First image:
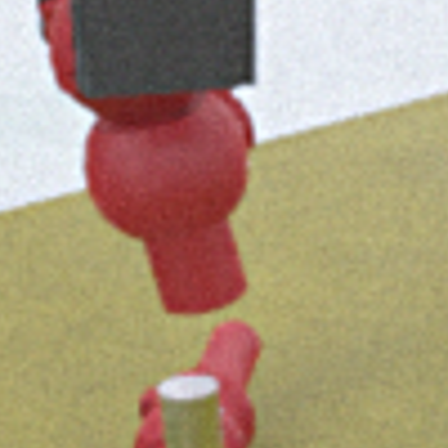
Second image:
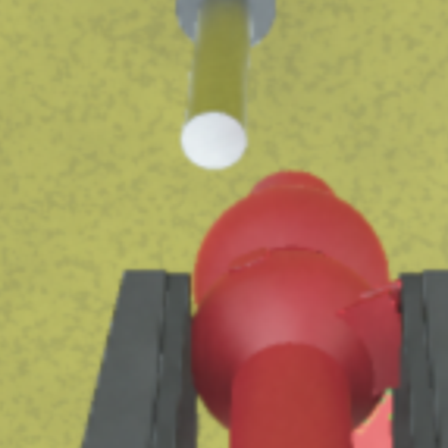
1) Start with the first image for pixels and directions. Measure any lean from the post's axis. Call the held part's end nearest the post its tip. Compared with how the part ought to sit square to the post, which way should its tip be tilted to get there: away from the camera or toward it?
Toward it
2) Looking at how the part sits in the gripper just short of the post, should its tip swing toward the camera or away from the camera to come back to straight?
Its tip should swing 2° toward the camera.
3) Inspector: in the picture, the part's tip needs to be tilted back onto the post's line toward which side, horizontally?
Left
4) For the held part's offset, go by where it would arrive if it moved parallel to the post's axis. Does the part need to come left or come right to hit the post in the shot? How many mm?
Left, 3.8 mm
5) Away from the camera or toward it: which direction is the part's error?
Away from the camera.
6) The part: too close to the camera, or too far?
Too far
